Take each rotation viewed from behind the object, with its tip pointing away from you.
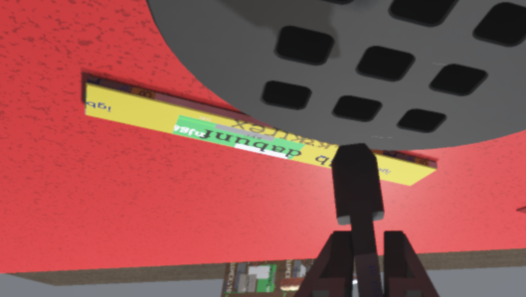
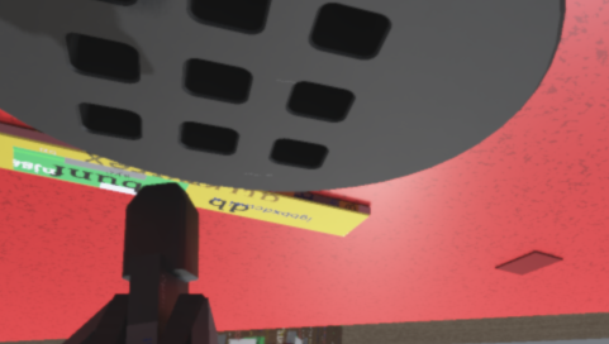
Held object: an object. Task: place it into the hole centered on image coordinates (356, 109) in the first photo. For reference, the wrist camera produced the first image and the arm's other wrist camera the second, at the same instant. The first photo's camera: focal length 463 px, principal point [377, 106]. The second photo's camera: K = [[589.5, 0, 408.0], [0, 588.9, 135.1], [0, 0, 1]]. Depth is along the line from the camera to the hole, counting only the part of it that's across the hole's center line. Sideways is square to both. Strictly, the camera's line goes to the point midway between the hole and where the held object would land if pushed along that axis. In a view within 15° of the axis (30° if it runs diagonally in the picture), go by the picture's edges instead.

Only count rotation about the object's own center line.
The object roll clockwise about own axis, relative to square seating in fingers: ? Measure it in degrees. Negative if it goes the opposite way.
1

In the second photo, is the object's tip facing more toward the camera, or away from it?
away
